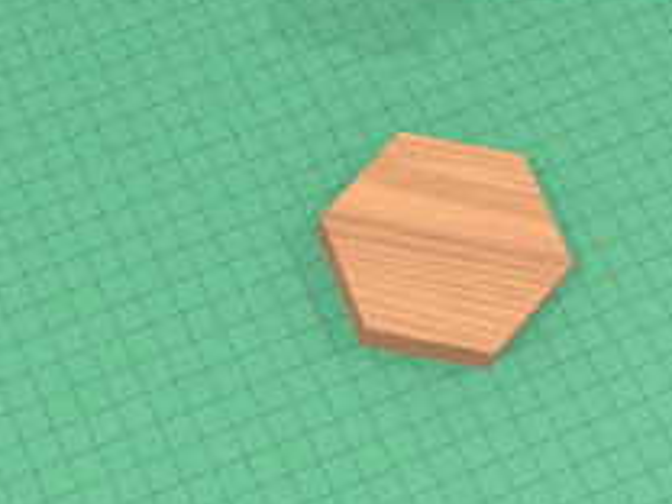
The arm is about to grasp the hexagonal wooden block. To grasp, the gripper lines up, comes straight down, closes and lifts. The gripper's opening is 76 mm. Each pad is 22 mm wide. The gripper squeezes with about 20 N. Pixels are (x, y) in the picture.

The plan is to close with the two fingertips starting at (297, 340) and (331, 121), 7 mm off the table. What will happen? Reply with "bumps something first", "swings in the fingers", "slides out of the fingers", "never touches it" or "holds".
slides out of the fingers
